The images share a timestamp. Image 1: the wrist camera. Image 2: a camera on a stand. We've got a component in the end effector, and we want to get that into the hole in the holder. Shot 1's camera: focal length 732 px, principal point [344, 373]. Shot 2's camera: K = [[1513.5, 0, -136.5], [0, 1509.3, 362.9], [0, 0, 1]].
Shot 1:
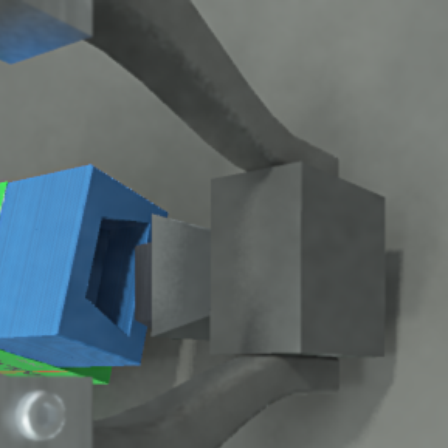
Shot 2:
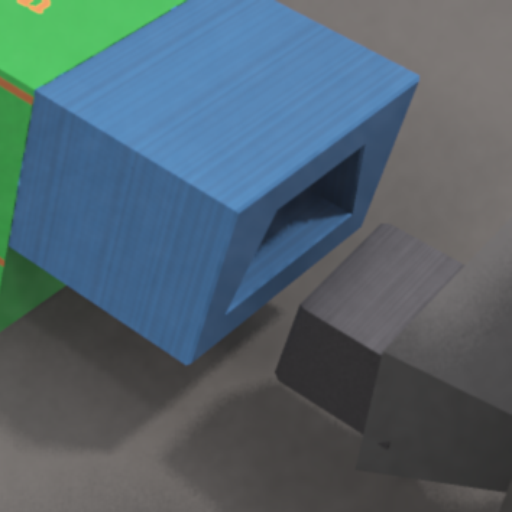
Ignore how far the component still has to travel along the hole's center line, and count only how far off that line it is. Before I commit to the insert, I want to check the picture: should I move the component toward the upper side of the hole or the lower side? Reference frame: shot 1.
Move it toward the upper side in the picture.
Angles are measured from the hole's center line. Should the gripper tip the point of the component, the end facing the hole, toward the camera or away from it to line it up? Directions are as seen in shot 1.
Toward the camera
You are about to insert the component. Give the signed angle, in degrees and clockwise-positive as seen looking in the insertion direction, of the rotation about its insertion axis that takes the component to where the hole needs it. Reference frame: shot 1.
+14°
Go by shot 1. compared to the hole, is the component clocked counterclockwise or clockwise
counterclockwise
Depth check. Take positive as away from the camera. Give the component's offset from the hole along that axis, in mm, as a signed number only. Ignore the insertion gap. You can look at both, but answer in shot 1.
+2
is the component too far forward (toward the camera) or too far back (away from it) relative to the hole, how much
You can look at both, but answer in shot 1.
too far back, 2 mm
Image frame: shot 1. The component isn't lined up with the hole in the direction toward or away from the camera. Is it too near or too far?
Too far
